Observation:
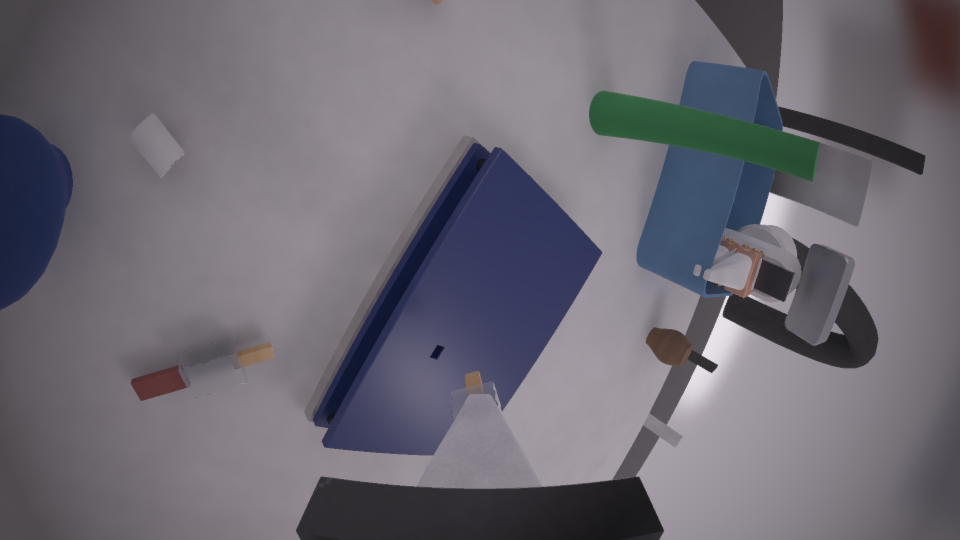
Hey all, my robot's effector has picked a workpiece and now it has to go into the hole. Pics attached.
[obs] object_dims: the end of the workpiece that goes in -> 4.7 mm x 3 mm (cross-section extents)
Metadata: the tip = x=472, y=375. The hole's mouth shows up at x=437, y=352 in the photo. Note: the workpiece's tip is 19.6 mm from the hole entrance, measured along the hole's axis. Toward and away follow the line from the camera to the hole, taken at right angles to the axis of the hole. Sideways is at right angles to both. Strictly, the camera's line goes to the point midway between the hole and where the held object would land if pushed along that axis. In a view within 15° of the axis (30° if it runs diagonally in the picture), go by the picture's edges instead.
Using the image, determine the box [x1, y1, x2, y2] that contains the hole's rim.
[430, 345, 444, 359]
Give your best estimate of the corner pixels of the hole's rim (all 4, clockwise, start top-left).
x=437, y=345, x=444, y=347, x=437, y=359, x=430, y=357
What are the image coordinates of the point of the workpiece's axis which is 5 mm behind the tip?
x=474, y=385
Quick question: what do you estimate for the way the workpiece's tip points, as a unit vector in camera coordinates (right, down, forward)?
[-0.09, -0.34, 0.93]
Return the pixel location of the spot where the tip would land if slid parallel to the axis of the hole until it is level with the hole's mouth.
x=442, y=345
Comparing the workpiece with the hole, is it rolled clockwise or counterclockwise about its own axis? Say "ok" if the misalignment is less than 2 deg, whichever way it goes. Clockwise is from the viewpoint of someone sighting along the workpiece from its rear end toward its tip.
clockwise
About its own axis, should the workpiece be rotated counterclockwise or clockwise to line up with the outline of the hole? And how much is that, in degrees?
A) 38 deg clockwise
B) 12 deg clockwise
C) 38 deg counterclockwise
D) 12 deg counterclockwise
C
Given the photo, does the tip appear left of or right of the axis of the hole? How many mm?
3.1 mm right
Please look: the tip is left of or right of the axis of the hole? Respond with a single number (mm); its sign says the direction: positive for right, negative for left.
3.1
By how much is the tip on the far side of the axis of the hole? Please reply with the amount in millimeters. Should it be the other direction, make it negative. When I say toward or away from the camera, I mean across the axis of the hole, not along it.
-1.0
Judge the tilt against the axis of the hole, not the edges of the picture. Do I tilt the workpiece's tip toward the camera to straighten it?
Yes.
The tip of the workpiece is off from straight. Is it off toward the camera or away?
away
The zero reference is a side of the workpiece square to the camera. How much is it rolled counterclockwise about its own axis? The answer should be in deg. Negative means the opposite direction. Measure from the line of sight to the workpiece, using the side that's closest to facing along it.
9
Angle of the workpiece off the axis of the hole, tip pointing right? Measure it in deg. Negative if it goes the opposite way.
22
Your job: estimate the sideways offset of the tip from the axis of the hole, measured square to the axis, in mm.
3.3
